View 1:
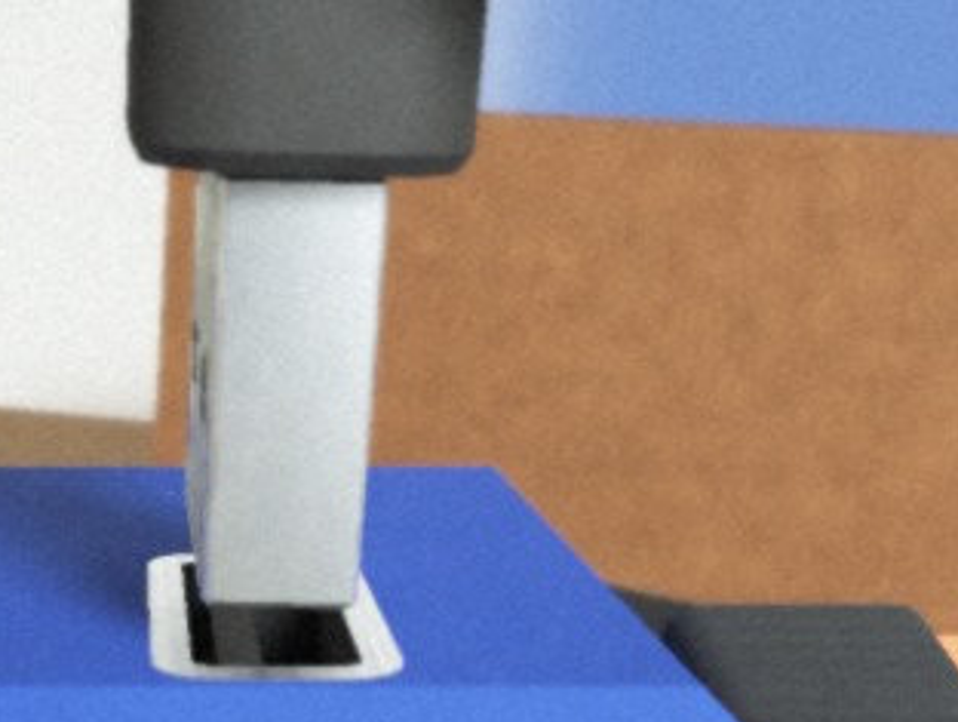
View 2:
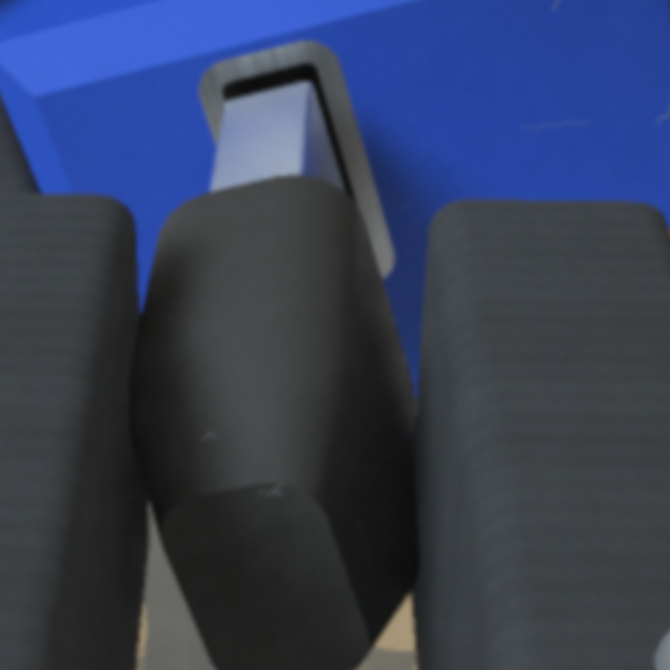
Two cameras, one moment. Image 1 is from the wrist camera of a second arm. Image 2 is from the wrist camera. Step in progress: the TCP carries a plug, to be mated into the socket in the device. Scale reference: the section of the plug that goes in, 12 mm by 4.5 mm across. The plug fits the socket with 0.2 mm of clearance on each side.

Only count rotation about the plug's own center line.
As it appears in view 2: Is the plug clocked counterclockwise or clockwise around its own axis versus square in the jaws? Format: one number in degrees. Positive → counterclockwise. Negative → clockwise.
+17

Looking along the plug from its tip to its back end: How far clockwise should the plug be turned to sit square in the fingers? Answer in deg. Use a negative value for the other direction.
-17
